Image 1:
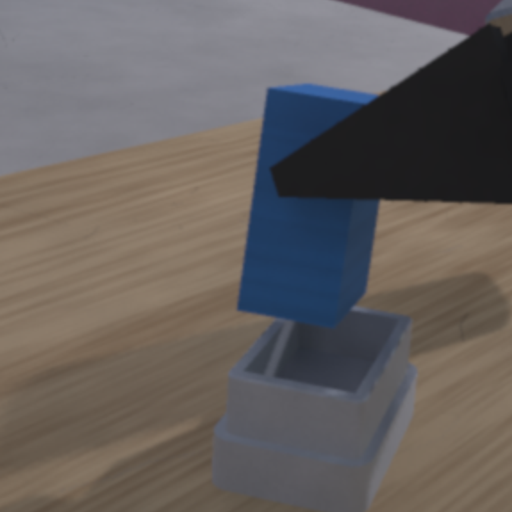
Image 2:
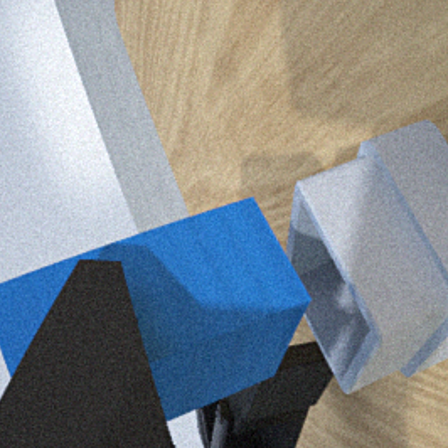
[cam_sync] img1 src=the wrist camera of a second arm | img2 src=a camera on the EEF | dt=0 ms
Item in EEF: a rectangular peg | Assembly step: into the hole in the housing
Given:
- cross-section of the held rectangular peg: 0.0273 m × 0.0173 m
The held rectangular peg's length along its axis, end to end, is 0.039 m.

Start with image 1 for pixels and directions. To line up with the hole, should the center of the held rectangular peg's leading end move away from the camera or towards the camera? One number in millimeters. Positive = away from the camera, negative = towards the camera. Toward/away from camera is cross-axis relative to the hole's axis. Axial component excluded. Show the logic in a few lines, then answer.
Image 1: leading end at x=305, y=301, hole at x=326, y=343
Image 2: leading end at x=263, y=293, hole at x=322, y=300
Let g be the gap along the axis, d the offset away from image 1's camera, and s the offset to the right in image 1
s ≈ -4.5 mm
In image 1 it looks 7.5 mm out along the axis: 0.88 g + 0.47 d + 0.01 s = 7.5
In image 2 it looks 7.7 mm out along the axis: 0.97 g - 0.2 d - 0.13 s = 7.7
Solving: g = 7.7 mm, d = 1.7 mm
Answer: -1.7
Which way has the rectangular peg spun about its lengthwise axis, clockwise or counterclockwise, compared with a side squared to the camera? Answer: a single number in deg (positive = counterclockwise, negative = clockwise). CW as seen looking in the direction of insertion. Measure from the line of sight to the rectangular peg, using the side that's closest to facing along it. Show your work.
Across its leading end, its midline runs from x=260, y=292 to x=351, y=309
Square to the camera, that would run from x=258, y=295 to x=352, y=306
So it's rolled about 13° clockwise
Answer: -13
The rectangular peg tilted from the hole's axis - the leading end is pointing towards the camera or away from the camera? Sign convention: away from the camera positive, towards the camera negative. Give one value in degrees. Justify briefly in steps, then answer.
If it were straight, the rectangular peg would be seen about 64° from end-on
It's seen about 75° from end-on
Its back end leans 75 - 64 = 11° away from the camera, so its leading end points towards the camera
Answer: -11
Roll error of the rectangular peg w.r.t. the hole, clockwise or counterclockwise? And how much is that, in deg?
Counterclockwise, 4 degrees
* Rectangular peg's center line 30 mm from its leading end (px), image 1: x=328, y=141
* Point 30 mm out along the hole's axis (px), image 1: x=338, y=192
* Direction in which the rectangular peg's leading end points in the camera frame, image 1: [-0.15, 0.98, 0.10]
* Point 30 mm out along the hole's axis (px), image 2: x=140, y=383
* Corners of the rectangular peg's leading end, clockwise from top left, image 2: x=253, y=196, x=311, y=299, x=273, y=375, x=227, y=289
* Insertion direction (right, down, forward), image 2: [0.87, -0.40, 0.29]
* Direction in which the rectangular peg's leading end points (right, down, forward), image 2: [0.81, -0.35, 0.47]
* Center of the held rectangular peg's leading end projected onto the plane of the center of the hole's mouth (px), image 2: x=309, y=273
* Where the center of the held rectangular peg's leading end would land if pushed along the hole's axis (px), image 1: x=303, y=338
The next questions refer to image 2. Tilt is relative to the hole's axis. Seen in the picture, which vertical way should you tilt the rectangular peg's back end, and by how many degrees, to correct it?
Down, 2°
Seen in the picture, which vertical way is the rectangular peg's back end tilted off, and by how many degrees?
Up, 2°
